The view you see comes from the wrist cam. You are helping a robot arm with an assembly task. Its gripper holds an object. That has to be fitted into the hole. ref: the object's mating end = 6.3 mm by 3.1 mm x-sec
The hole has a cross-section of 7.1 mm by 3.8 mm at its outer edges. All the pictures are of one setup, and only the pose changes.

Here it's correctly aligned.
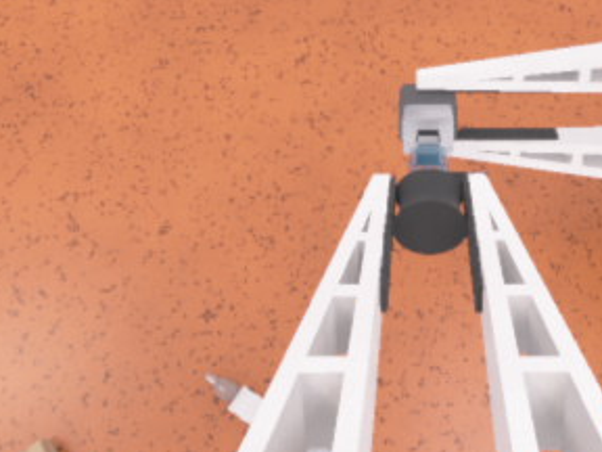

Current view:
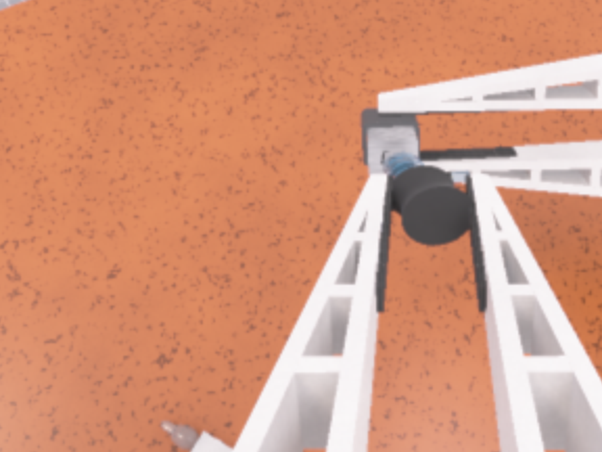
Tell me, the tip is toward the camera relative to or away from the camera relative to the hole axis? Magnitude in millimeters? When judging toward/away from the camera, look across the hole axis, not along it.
2.1 mm toward
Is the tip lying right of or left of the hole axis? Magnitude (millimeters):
0.5 mm right
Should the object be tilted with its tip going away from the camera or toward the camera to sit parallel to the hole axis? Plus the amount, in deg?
4° toward
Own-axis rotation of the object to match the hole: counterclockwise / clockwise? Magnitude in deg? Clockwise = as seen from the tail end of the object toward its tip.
0°

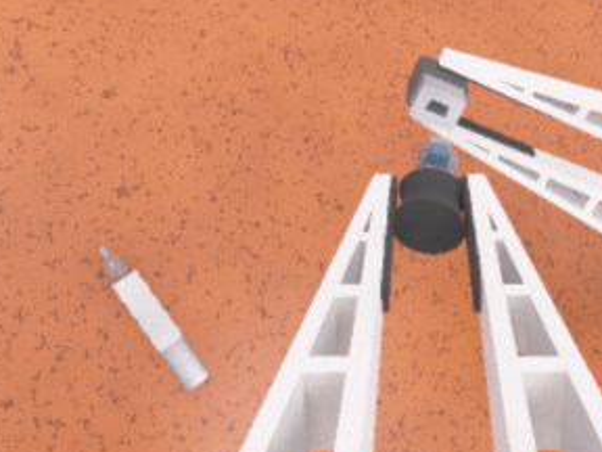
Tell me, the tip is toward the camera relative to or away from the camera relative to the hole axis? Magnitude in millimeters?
2.0 mm away
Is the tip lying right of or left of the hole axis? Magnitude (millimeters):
0.0 mm
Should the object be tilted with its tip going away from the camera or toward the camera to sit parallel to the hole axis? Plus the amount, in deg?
1° toward
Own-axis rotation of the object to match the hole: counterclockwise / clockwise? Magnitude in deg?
12° clockwise

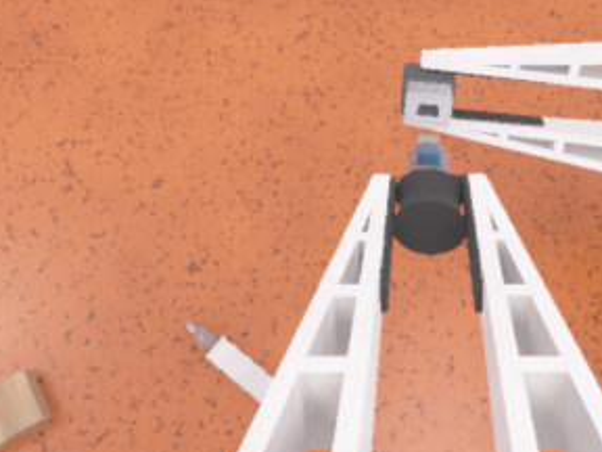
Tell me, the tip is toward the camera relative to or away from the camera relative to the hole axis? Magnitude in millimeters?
0.1 mm away
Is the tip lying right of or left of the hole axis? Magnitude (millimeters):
0.1 mm left
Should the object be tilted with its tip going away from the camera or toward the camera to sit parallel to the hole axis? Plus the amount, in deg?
0°
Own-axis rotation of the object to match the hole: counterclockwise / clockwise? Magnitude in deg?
0°

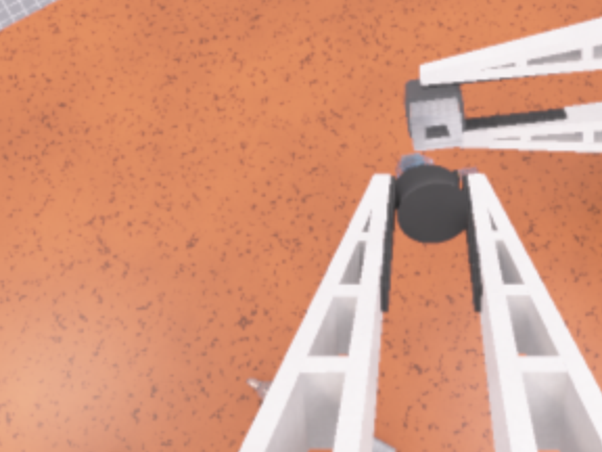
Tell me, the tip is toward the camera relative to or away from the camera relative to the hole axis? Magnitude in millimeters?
5.2 mm away
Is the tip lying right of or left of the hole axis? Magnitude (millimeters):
7.4 mm left
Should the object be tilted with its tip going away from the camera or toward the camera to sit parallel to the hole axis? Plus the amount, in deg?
13° toward
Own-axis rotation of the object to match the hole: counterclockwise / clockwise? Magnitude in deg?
0°

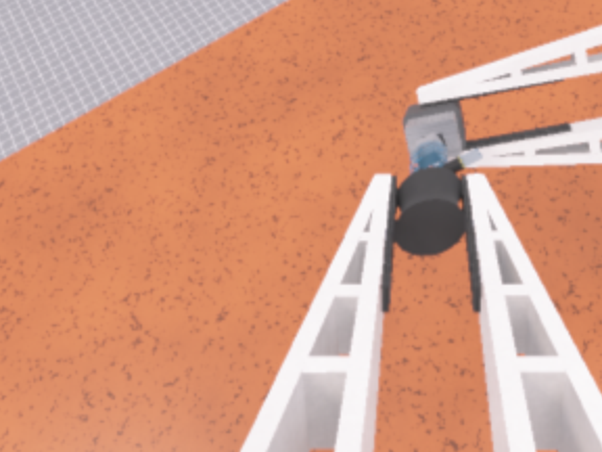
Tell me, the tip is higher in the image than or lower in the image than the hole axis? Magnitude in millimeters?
0.8 mm higher
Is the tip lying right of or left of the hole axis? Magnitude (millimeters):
1.1 mm left
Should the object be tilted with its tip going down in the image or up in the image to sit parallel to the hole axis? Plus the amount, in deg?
10° down
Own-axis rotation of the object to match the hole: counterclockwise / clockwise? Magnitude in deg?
17° clockwise

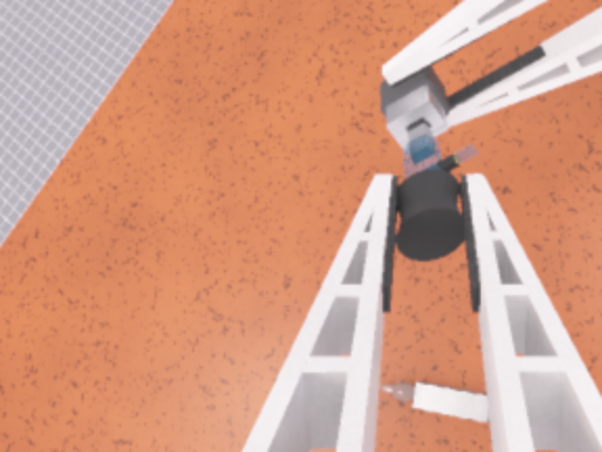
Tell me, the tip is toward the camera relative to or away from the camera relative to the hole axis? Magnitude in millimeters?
0.0 mm
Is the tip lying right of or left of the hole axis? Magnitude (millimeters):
0.3 mm right
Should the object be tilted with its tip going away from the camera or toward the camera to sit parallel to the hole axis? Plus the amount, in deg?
0°
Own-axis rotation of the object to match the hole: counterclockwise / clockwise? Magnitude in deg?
0°

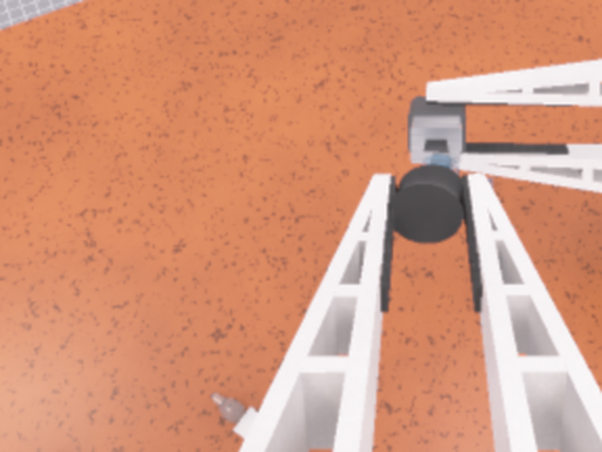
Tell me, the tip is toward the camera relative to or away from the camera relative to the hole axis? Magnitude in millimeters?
2.5 mm away
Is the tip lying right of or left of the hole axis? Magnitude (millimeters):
2.1 mm right
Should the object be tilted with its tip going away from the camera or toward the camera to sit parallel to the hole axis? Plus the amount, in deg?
7° toward
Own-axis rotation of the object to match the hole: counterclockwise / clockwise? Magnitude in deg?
0°
